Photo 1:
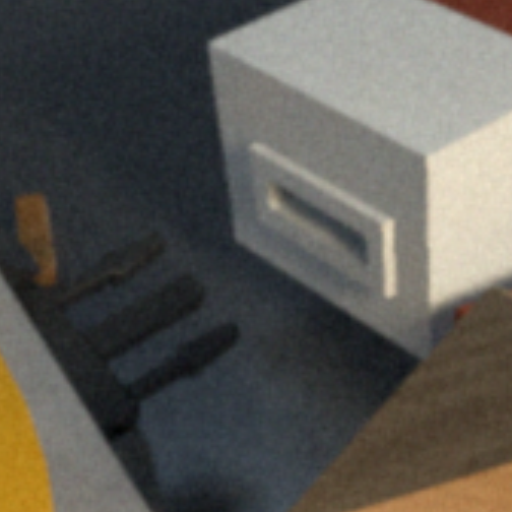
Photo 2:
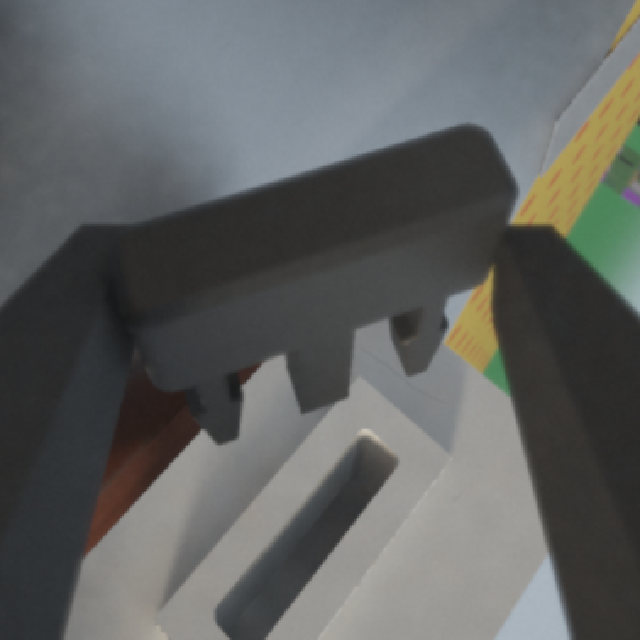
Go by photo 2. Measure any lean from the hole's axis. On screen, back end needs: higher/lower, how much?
Higher, 2°
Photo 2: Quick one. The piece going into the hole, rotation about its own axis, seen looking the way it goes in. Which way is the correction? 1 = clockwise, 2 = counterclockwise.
2
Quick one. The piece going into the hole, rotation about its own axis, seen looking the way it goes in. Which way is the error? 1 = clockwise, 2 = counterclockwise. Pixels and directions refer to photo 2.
1
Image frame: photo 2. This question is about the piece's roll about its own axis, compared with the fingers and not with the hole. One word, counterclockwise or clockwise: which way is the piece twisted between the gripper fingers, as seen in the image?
counterclockwise
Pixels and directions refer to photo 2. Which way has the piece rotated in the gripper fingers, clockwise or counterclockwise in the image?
Counterclockwise
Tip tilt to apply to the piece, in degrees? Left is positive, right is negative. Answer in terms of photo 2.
+2°
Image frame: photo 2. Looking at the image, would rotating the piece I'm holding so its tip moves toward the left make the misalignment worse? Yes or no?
No
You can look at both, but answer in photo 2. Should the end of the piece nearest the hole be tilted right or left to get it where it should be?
left
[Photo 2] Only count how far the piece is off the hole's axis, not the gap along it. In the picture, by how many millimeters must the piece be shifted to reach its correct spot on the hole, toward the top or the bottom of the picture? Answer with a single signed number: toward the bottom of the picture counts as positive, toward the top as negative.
+10.5 mm
